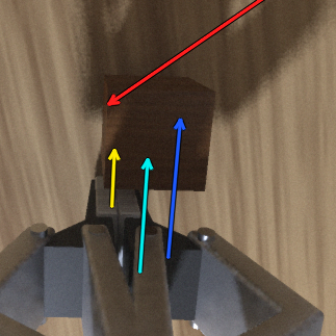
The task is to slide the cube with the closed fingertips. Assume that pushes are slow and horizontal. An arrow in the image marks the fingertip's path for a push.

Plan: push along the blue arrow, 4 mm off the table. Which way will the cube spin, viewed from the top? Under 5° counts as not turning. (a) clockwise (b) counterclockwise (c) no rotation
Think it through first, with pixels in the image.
The push goes from (168, 257) to (180, 119).
In the image, it goes mostly up.
The center of mass is at (149, 127). Projected to the push's height, it's at (145, 119).
The push's line passes right of the center of mass.
Pushing up, right of the center of mass, turns it counterclockwise.
Answer: b
